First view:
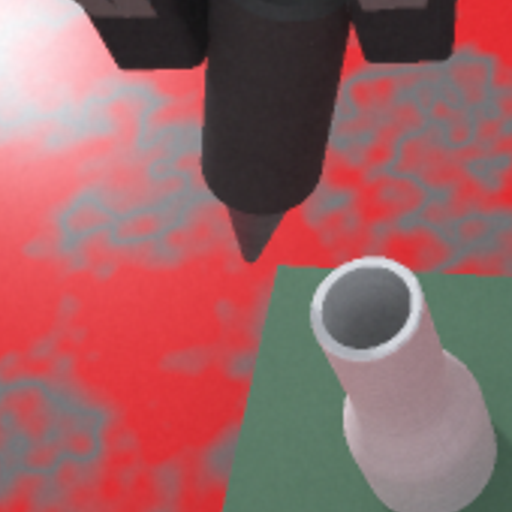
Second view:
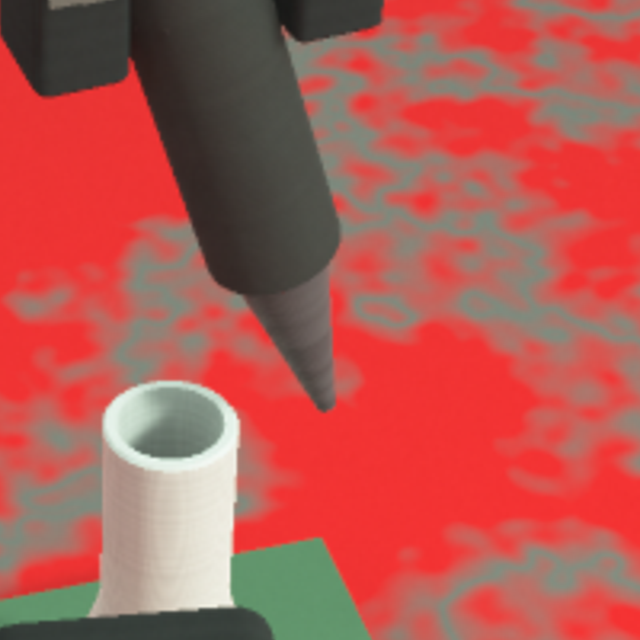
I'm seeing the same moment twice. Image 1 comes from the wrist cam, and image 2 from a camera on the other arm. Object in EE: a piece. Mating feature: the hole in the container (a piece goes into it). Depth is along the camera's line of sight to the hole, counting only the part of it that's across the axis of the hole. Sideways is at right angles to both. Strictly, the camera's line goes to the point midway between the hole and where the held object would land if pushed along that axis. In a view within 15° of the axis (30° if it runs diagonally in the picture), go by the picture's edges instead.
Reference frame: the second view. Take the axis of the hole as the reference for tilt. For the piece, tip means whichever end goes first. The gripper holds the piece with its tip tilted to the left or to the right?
The tip is tilted to the right.
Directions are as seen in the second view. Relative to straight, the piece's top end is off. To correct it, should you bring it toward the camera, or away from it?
away
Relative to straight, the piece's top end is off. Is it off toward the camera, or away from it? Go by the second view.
toward
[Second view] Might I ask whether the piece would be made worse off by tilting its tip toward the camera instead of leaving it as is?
No
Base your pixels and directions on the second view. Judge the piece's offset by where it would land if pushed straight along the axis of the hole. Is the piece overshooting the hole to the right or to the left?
right
